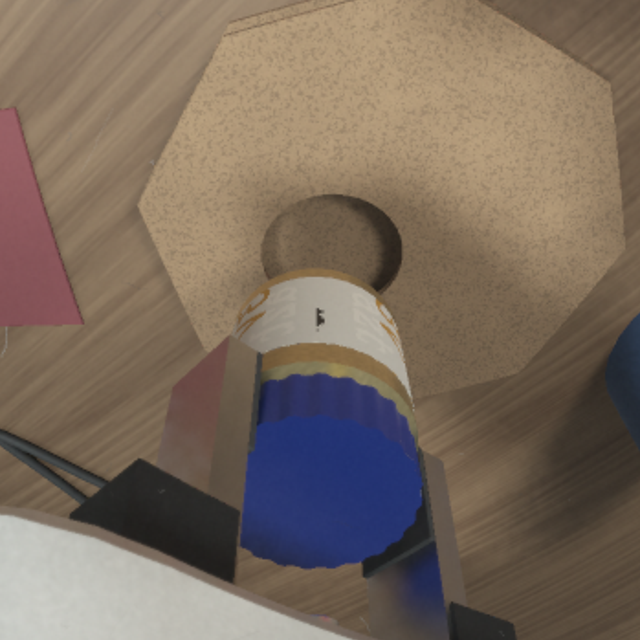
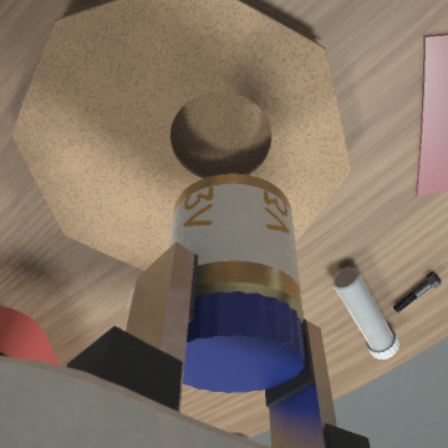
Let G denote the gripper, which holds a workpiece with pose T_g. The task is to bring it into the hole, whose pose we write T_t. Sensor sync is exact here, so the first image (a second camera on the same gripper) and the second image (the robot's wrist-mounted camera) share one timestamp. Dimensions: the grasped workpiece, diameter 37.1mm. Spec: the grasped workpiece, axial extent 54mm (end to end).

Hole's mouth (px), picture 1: [332, 255]
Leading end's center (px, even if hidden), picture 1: [315, 338]
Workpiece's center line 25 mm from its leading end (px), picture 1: [314, 401]
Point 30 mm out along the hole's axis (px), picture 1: [334, 324]
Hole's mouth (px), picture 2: [220, 138]
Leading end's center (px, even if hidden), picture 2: [232, 211]
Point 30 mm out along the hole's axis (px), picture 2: [218, 181]
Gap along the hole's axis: 4.05 cm
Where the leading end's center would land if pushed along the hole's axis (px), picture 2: [232, 149]
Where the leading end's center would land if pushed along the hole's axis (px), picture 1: [315, 242]
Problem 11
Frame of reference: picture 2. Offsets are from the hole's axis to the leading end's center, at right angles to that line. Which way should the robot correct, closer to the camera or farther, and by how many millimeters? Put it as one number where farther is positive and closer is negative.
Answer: -4.4 mm
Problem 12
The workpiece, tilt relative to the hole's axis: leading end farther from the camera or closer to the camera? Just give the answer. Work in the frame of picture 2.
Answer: Closer
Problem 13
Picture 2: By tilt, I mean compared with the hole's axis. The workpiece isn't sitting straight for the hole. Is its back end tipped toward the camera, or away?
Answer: Away
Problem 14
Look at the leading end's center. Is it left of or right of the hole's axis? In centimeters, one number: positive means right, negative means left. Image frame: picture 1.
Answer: -0.44
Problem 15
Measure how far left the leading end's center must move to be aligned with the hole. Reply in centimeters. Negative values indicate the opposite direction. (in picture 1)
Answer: -0.44
